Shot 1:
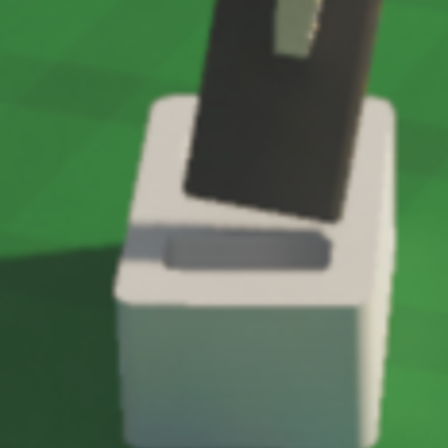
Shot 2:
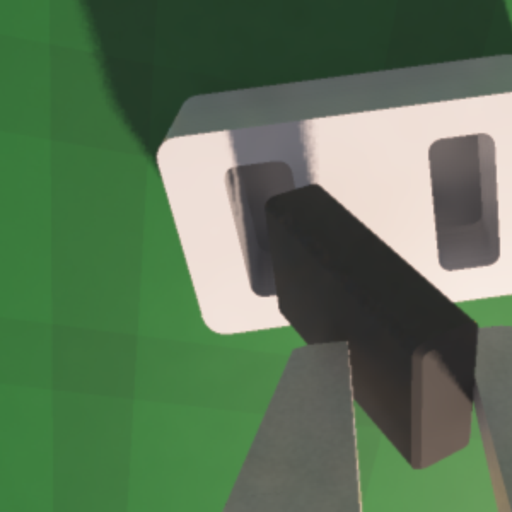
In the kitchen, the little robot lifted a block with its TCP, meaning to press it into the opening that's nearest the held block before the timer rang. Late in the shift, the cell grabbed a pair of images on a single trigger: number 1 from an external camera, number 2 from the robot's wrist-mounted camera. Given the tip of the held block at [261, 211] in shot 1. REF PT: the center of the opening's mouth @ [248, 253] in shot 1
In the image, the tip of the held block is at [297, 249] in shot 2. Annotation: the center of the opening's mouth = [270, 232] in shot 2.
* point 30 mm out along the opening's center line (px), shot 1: [241, 57]
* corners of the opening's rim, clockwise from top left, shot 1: [167, 234], [334, 235], [330, 272], [160, 271]
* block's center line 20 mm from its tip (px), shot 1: [286, 68]
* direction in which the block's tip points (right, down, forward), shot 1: [-0.18, 0.98, 0.13]
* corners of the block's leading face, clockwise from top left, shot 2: [266, 200], [314, 185], [323, 292], [281, 308]
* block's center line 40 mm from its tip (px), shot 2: [443, 399]
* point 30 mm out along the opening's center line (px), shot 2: [257, 329]
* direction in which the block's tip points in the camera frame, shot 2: [-0.56, -0.54, 0.64]
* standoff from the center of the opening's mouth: 0.0043 m
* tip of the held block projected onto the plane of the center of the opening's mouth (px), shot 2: [298, 237]
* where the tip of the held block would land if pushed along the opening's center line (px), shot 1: [262, 238]
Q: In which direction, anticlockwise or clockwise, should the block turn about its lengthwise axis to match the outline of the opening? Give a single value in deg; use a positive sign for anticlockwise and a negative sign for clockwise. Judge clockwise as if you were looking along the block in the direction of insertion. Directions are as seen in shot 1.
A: 3
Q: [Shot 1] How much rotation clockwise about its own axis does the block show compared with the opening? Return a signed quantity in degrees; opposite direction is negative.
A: 3
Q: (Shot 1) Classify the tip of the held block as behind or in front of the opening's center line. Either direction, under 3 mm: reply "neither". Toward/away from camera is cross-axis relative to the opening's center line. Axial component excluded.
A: behind
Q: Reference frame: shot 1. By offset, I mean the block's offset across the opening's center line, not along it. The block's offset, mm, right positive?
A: 2.0 mm
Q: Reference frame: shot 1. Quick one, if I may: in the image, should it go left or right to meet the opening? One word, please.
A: left
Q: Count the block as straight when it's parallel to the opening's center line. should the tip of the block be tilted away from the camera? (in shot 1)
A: yes
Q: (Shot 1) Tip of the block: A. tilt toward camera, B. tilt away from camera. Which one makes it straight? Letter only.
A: B
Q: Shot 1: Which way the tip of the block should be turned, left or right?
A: It should be turned to the right.
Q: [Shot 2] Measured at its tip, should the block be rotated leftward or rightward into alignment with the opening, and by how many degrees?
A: Rightward, 29°
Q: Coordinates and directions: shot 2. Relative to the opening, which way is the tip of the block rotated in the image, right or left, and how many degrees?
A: Left, 29 degrees
